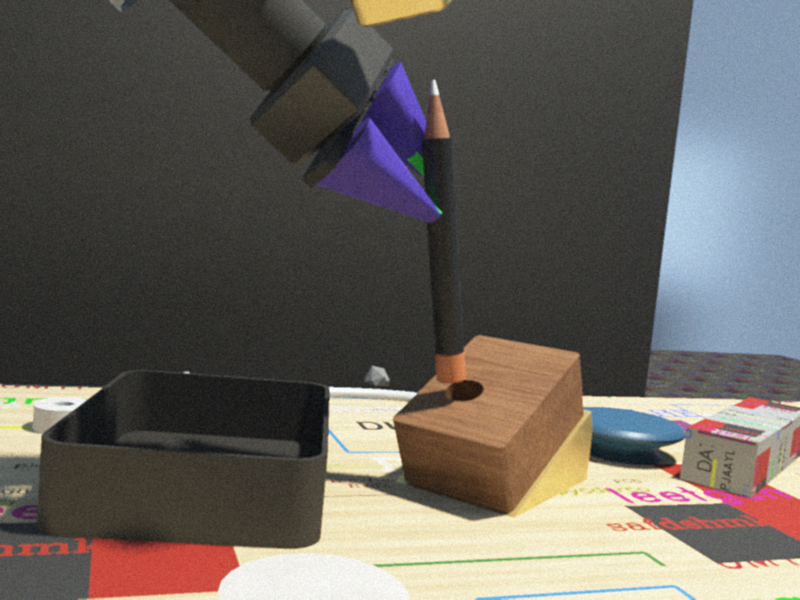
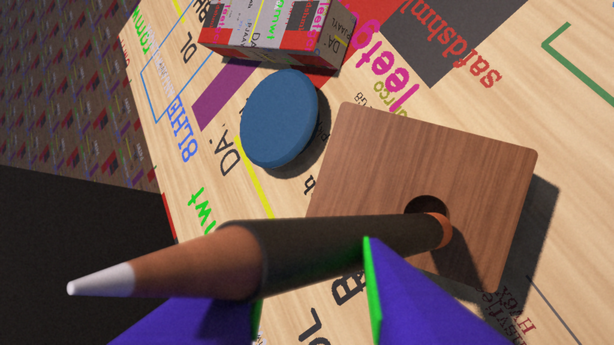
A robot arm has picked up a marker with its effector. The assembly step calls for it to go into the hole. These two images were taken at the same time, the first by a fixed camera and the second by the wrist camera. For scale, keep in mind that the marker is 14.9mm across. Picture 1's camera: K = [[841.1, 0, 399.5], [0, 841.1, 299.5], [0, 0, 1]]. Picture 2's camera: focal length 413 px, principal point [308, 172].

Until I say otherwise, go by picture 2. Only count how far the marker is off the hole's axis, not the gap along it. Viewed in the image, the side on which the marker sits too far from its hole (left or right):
Right

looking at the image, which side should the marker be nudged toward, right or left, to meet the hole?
left

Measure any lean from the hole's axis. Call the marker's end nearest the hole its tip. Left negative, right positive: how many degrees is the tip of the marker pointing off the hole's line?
19°

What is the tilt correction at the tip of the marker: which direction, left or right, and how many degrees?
Left, 19°

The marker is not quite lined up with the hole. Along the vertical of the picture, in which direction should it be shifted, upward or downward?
Upward
